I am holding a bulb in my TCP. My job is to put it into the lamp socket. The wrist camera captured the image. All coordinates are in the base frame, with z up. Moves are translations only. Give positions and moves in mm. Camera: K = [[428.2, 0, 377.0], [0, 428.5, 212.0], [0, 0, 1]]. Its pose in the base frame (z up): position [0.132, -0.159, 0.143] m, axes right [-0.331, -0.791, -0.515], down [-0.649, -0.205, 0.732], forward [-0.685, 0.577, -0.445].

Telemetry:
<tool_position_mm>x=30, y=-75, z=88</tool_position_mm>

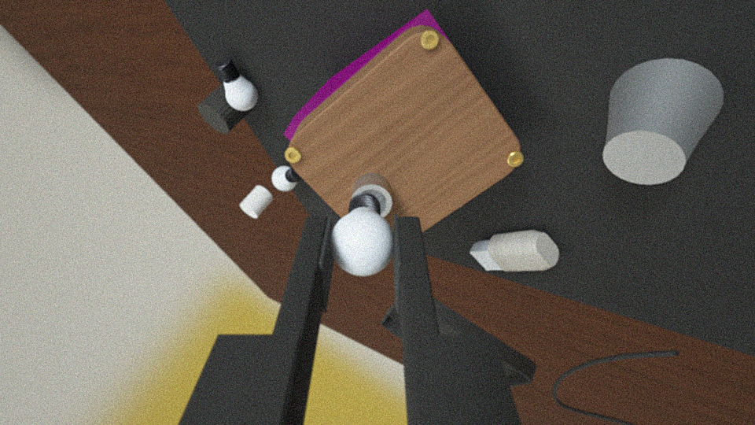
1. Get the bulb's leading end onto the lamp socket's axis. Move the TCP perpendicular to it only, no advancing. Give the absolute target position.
x=21, y=-76, z=91
